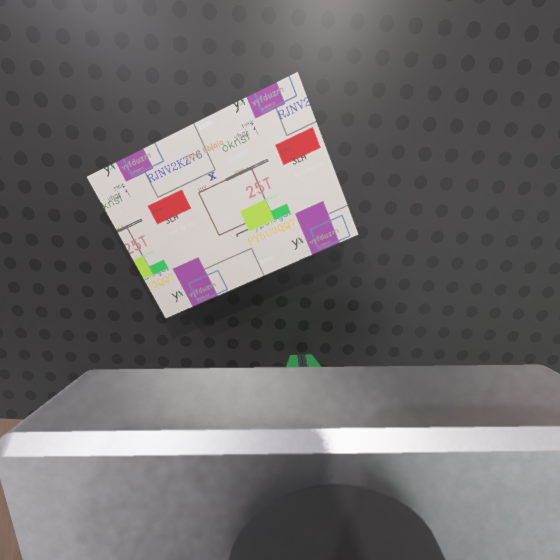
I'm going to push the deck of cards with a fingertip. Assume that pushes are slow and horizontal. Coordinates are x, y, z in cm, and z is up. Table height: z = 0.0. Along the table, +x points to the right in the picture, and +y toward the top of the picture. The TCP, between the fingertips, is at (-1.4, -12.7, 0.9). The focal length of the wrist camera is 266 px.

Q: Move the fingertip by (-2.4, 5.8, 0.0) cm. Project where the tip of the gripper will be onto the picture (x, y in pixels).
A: (249, 244)

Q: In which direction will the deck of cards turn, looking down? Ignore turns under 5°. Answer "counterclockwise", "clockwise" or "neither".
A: neither
